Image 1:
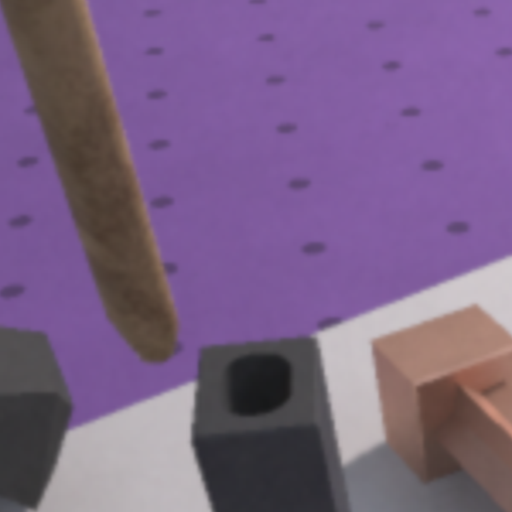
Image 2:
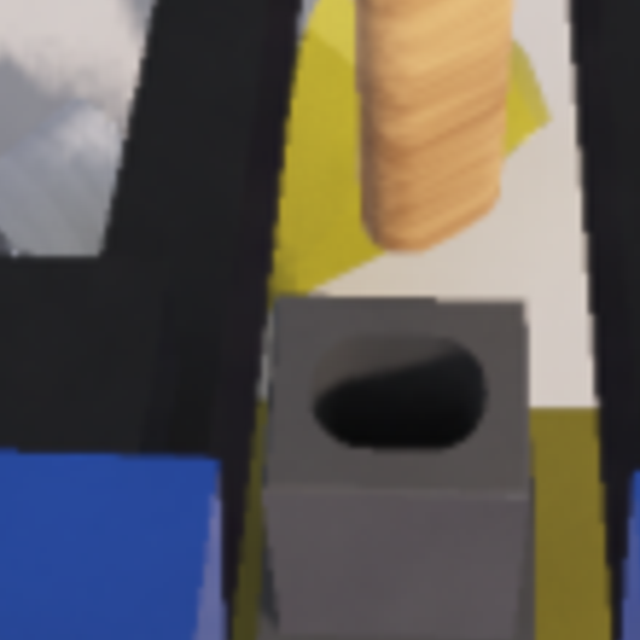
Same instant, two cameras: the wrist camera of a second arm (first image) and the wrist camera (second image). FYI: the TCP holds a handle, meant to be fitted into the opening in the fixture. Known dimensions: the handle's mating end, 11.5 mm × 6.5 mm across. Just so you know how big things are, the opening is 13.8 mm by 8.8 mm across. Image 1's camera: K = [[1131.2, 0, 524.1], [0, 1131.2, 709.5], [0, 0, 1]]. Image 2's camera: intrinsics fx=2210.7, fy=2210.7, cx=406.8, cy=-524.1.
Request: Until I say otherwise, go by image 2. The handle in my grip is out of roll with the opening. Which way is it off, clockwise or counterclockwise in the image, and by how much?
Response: Counterclockwise, by 29°.

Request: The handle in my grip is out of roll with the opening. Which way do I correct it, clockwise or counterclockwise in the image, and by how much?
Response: Clockwise, by 29°.

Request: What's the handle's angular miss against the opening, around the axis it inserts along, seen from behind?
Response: 29 degrees counterclockwise

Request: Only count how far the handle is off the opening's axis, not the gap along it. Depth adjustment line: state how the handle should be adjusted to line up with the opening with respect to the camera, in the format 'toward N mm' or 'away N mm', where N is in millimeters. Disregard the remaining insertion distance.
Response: toward 11.6 mm

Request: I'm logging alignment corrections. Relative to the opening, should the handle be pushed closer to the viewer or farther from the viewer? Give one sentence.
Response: It should be pushed closer to the viewer.

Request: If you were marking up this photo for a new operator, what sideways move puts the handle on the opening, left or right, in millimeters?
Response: Left, 2.4 mm

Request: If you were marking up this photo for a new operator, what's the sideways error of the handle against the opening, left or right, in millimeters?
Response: Right, 2.4 mm

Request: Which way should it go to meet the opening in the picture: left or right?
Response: Left
